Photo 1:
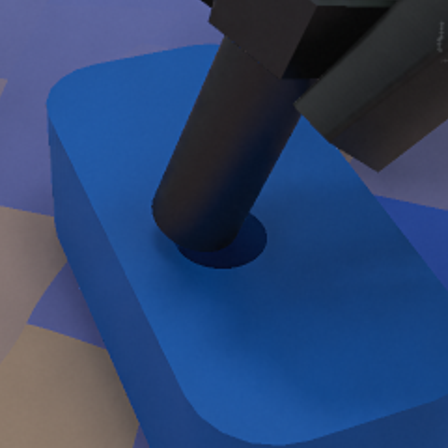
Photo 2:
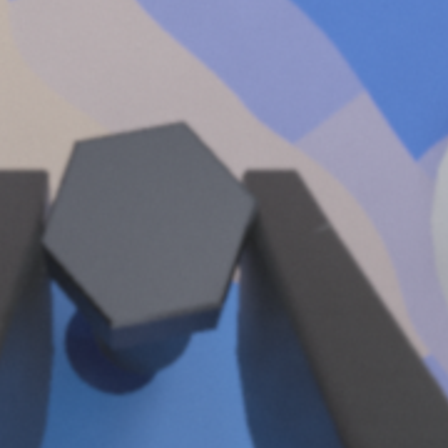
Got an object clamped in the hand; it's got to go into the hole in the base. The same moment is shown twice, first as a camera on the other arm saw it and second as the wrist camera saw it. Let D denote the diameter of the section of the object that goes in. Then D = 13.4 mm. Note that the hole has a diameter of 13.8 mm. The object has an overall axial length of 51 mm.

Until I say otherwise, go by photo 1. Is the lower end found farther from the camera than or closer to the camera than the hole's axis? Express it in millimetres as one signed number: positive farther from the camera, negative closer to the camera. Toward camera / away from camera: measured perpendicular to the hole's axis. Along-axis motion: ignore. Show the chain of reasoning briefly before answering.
Photo 1: lower end at (193, 219), hole at (220, 235)
Photo 2: lower end at (143, 325), hole at (114, 345)
Let g be the gap along the axis, d the offset away from photo 1's camera, and s the offset to the right in photo 1
s ≈ -4.0 mm
In photo 1 it looks 2.2 mm out along the axis: 0.73 g + 0.68 d + 0.01 s = 2.2
In photo 2 it looks 1.2 mm across the axis (right is positive): 1.0 d - 0.06 s = 1.2
Solving: g = 2.2 mm, d = 1.0 mm
Answer: +1.0
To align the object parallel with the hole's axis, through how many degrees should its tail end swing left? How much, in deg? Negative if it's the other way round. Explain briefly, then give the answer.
Lower end at (193, 219)
30 mm back along its center line: (264, 73)
If it were straight, that would be at (199, 46)
The difference has a component of 65.8 px right
At about 7.79 px/mm, that's 65.8 / 7.79 = 8.4 mm
Its tail end leans asin(8.4 / 30) = 16° that way, so its lower end points left
Answer: +16
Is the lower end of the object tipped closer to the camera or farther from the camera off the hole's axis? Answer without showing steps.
Farther
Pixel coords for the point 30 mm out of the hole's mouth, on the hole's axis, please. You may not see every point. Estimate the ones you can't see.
(229, 66)
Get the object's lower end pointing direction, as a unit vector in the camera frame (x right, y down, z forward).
[-0.31, 0.64, 0.71]
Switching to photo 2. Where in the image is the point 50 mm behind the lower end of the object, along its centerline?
(148, 223)
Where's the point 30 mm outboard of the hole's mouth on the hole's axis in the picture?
(184, 264)
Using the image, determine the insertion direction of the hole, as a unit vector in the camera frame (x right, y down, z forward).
[-0.28, 0.33, 0.90]
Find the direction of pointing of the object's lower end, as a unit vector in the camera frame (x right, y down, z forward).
[0.00, 0.22, 0.98]
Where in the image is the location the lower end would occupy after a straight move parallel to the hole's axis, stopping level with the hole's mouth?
(138, 330)
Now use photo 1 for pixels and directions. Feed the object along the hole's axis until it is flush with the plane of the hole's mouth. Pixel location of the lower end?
(193, 230)
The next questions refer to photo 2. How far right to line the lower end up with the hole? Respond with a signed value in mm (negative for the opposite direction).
-3.3
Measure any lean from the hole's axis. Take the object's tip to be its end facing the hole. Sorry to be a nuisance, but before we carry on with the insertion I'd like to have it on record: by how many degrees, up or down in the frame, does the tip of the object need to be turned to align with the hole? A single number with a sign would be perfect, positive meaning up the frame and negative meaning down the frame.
-8°
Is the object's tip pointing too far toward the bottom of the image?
No
